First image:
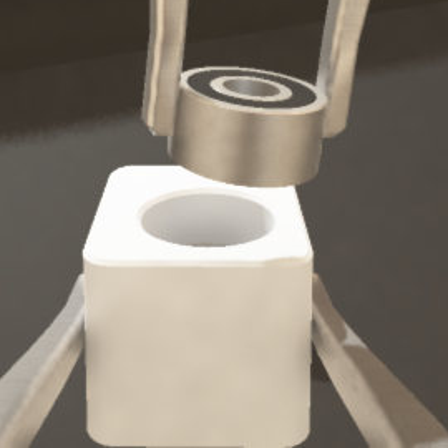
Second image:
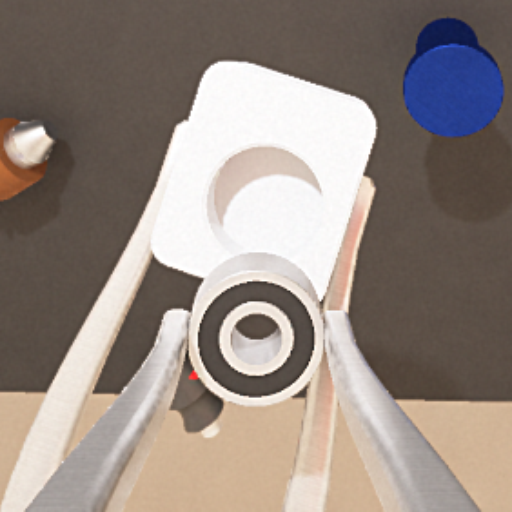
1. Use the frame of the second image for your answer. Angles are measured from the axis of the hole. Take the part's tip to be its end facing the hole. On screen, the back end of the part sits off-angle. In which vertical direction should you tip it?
Up

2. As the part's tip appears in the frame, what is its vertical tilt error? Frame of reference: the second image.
Tip tilted up

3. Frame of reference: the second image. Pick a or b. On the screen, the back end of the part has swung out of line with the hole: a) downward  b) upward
a

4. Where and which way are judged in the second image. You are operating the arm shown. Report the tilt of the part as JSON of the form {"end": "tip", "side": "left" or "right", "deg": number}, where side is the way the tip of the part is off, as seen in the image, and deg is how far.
{"end": "tip", "side": "left", "deg": 5.6}

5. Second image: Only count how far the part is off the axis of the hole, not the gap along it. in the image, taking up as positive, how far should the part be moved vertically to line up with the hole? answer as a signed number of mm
+19.7 mm
